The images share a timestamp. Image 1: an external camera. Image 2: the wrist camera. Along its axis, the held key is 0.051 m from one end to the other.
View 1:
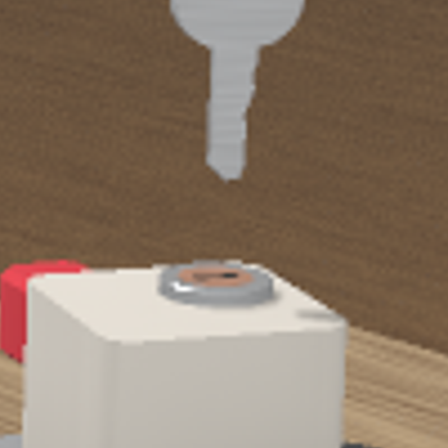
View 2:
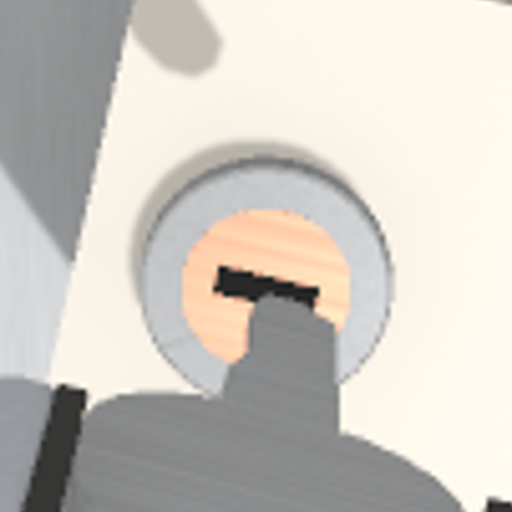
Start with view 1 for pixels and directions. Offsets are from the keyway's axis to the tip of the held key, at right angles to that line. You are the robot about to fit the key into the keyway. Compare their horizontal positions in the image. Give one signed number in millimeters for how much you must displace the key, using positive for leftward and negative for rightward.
+1.8 mm

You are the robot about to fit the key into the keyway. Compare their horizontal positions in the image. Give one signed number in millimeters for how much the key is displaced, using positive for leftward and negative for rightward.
-1.8 mm

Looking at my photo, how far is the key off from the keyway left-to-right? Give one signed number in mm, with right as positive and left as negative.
+1.8 mm

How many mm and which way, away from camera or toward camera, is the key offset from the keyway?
5.2 mm toward the camera.
